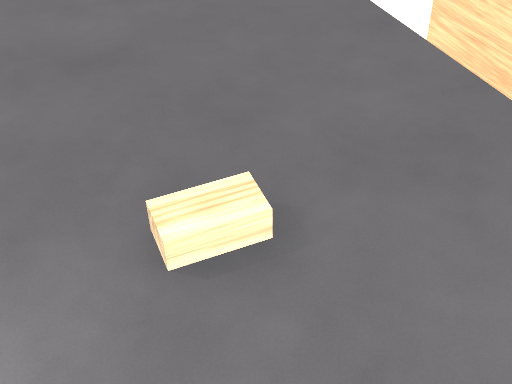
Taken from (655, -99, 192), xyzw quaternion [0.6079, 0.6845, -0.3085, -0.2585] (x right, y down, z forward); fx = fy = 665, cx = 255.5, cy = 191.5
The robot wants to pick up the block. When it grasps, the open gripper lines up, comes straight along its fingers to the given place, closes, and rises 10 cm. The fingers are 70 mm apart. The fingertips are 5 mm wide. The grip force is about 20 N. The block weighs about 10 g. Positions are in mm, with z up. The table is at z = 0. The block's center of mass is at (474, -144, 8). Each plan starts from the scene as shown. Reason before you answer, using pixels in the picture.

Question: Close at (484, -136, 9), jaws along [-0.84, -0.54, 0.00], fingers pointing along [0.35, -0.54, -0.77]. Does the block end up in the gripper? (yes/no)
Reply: Open fingertips: (191, 183) and (265, 304)
Their height above the table: 9 mm
Way in: clear.
The fingers overlap it by 11 mm from their tips.
Width at the pads: 23 mm
Once gripped, the pads press on it head-on.
Weight: about 10 g
Center of mass: (209, 219)
The pads can hold that.
Answer: yes

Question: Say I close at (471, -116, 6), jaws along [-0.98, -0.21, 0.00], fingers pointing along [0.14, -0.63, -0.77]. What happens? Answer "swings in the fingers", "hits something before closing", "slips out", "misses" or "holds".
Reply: Open fingertips: (272, 165) and (293, 292)
Their height above the table: 6 mm
Way in: clear.
Between the pads: nothing. They close 3 mm to the side of it.
Answer: misses
